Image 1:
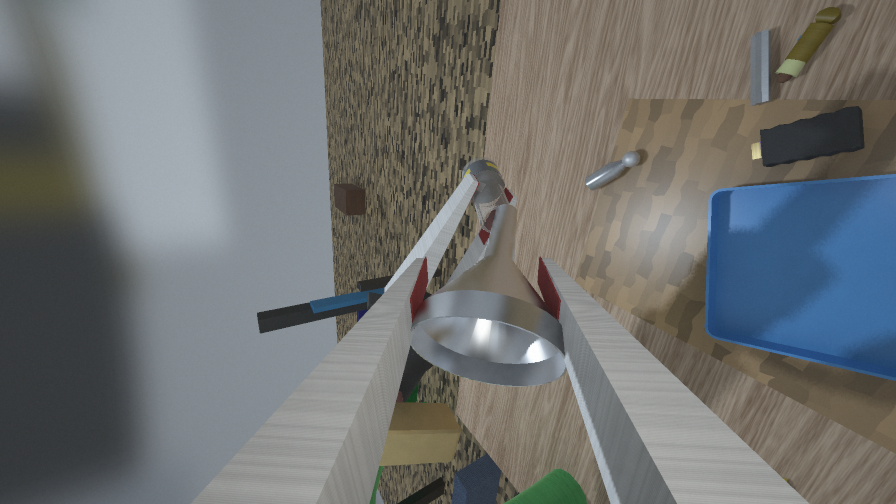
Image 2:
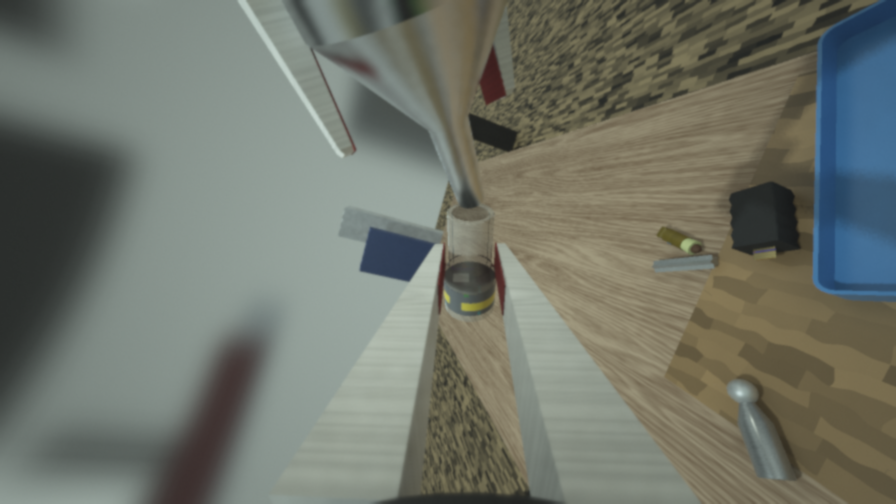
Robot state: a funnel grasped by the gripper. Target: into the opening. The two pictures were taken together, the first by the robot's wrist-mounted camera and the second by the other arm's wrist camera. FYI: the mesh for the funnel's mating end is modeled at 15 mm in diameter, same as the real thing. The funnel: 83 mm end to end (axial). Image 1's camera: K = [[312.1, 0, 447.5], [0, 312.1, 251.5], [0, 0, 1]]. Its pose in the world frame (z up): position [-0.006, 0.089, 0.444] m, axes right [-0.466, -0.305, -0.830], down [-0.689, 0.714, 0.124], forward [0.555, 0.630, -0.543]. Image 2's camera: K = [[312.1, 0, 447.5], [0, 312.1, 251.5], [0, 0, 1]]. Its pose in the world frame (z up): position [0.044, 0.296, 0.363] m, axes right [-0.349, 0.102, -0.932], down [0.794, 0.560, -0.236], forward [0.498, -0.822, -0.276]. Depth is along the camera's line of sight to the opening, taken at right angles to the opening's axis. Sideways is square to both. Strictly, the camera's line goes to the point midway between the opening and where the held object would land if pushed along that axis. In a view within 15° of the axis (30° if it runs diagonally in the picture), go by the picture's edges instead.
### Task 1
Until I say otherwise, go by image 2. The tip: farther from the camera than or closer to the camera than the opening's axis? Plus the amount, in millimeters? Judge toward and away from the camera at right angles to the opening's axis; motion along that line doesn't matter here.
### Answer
Farther, 7.9 mm
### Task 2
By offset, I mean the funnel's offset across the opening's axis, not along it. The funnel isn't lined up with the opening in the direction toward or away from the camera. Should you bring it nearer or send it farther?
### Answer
Nearer
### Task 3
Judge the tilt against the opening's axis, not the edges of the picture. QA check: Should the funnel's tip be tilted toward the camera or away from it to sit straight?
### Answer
The tip should be tilted 15° toward the camera.
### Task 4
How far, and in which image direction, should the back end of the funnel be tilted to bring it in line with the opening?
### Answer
14° to the right
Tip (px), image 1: (506, 212)
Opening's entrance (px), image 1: (497, 220)
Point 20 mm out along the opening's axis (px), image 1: (506, 243)
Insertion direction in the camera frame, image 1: [-0.12, -0.68, 0.72]
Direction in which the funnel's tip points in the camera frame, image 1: [0.22, -0.75, 0.62]
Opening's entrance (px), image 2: (470, 212)
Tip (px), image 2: (471, 199)
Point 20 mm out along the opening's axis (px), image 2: (471, 165)
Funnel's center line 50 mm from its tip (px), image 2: (435, 81)
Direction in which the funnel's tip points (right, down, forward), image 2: [0.29, 0.63, 0.72]
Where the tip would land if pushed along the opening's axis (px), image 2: (471, 203)
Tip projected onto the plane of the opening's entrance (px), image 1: (505, 209)
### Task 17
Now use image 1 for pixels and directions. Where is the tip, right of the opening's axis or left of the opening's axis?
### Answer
Right
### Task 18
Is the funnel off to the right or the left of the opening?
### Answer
It's off to the right.
